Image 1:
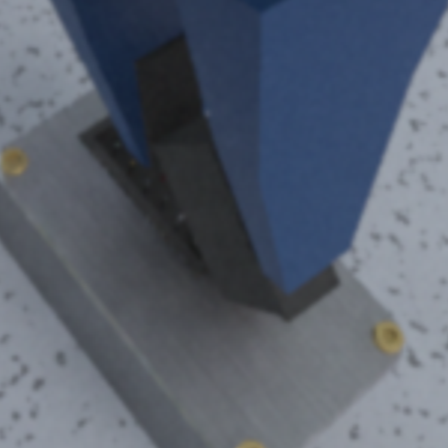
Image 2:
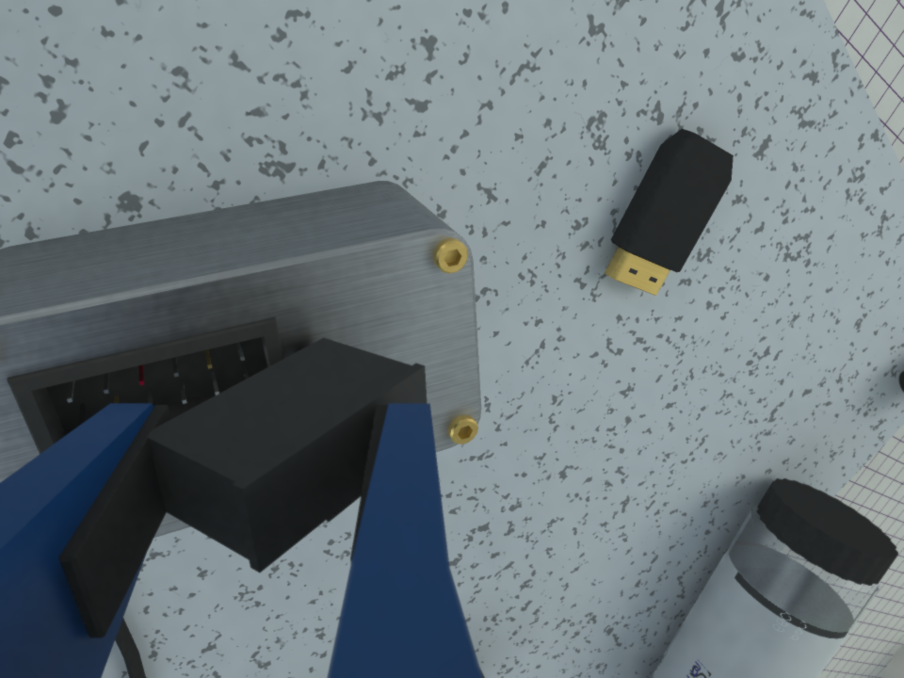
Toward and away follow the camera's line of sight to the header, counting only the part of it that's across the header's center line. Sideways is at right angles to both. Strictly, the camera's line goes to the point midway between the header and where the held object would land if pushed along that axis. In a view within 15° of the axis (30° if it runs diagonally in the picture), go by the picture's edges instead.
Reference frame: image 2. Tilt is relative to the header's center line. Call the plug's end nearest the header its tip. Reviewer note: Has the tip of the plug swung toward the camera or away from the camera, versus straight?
The tip has swung 3° away from the camera.
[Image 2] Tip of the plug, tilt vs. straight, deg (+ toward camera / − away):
-3°
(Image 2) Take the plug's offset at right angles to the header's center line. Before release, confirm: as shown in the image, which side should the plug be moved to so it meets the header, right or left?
Left
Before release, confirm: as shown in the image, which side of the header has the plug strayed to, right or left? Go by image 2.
Right
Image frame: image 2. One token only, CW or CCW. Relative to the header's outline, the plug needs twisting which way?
CCW
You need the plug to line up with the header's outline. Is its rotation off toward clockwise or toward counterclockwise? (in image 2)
It's off toward clockwise.
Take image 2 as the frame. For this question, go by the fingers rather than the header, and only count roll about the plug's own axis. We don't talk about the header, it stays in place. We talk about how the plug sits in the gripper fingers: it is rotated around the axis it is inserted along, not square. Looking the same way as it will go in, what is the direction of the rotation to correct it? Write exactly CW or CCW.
CW
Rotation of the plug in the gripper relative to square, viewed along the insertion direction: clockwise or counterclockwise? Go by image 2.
Counterclockwise
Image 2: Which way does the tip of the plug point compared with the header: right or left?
Left
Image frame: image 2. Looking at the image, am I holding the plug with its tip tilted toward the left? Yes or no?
Yes
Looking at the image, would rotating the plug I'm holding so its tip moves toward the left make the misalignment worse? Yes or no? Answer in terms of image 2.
Yes
